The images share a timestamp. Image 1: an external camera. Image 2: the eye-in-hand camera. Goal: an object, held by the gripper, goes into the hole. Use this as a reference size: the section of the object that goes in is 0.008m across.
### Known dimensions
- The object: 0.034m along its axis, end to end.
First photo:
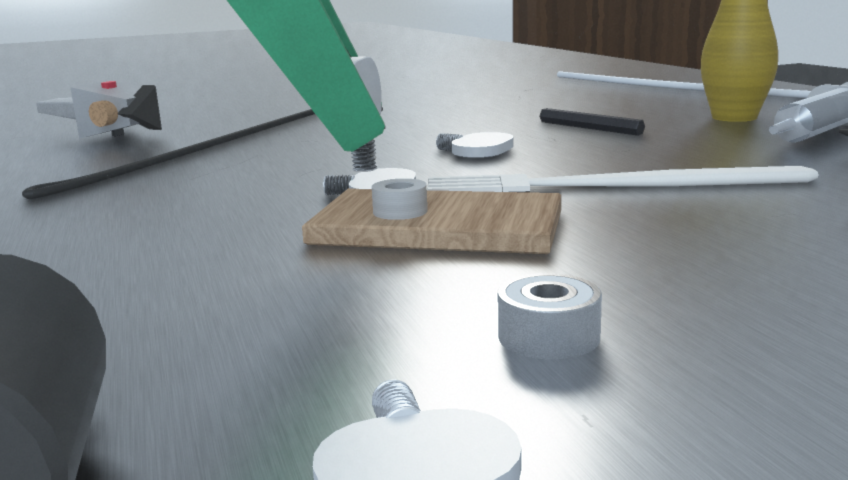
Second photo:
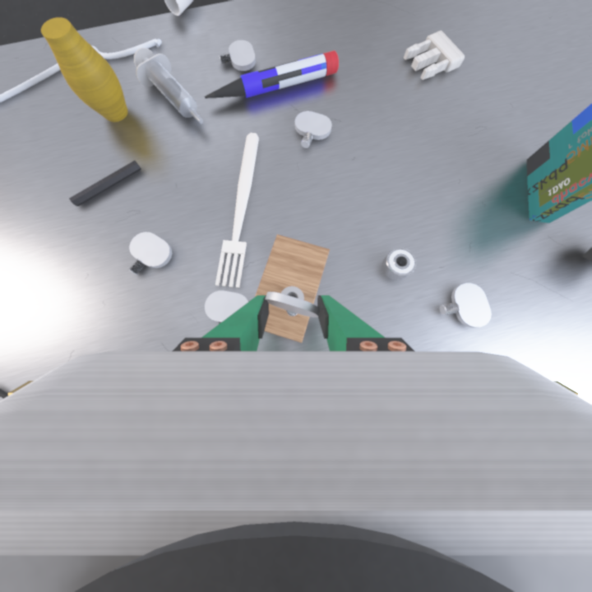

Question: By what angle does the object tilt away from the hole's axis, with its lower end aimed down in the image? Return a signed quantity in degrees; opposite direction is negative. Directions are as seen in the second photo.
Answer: -2
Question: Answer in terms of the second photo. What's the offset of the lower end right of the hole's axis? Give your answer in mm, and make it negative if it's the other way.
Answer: 0
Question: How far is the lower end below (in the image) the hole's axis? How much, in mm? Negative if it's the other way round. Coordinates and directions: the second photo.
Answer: 10
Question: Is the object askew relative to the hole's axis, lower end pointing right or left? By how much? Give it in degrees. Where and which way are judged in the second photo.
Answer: 0°
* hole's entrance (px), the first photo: (399, 185)
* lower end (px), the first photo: (365, 169)
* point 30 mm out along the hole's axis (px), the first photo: (394, 89)
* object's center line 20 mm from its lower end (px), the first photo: (359, 105)
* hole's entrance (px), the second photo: (291, 297)
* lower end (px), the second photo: (292, 310)
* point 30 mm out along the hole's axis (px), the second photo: (291, 286)
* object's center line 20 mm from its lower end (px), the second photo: (292, 305)
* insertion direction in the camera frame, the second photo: [0.00, 0.24, 0.97]
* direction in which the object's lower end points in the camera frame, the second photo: [0.00, 0.21, 0.98]
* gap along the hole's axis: 6 mm
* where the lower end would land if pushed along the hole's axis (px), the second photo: (292, 312)
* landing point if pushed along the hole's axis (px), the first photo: (366, 187)
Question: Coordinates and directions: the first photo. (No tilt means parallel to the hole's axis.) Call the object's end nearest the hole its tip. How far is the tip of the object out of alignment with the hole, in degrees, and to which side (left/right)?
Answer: 2 degrees, right
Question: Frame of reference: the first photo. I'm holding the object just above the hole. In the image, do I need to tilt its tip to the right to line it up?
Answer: No
